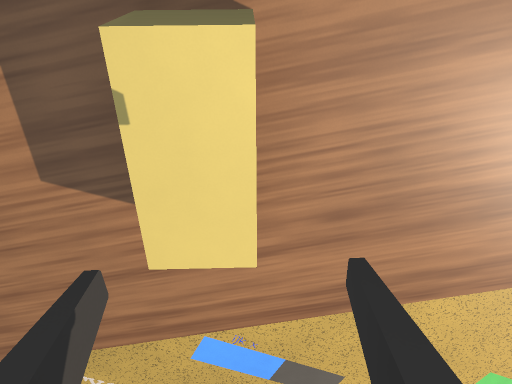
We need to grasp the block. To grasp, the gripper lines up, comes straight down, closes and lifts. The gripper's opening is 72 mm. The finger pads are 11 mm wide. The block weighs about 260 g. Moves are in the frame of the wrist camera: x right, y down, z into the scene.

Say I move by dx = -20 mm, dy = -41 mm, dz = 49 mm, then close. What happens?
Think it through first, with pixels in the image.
Open fingertips: (104, 157) and (273, 149)
Their height above the table: 42 mm
Way in: clear.
The fingers overlap it by 7 mm from their tips.
Width at the pads: 52 mm
Once gripped, the pads press on it head-on.
Weight: about 260 g
Center of mass: (198, 144), 4 mm horizontally from the middle of where it's gripped
The pads can hold that.
Answer: It's held firmly, and lifts cleanly.

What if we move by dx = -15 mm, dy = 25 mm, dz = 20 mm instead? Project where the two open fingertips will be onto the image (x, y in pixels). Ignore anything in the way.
(84, 338) and (289, 329)

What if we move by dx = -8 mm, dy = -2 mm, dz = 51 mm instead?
(134, 250) and (300, 242)

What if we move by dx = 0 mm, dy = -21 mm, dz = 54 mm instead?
(154, 204) and (318, 197)

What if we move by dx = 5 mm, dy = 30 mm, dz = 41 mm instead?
(158, 330) and (335, 322)

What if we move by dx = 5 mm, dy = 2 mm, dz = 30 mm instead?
(149, 268) and (340, 260)

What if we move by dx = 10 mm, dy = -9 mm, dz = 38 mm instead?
(168, 236) and (348, 228)

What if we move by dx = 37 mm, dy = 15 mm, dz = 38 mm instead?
(236, 296) and (418, 288)

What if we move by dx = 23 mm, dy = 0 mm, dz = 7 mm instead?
(187, 277) and (416, 266)
